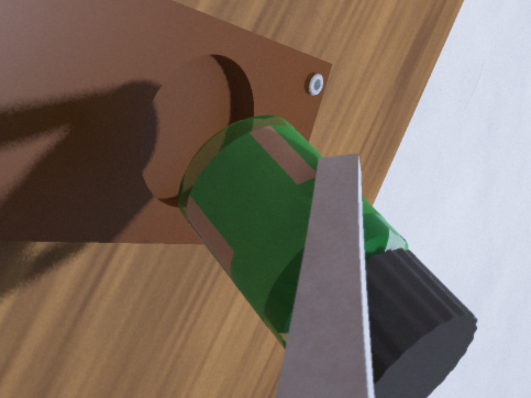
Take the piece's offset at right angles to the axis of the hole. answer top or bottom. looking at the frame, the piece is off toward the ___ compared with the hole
bottom

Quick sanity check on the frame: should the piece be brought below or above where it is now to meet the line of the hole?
Above

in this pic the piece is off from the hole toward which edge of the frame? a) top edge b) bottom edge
b

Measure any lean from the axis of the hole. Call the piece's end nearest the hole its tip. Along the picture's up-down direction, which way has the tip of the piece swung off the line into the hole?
Upward

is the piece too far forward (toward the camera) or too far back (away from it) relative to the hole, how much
too far forward, 9.0 mm

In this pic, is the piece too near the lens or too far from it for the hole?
Too near
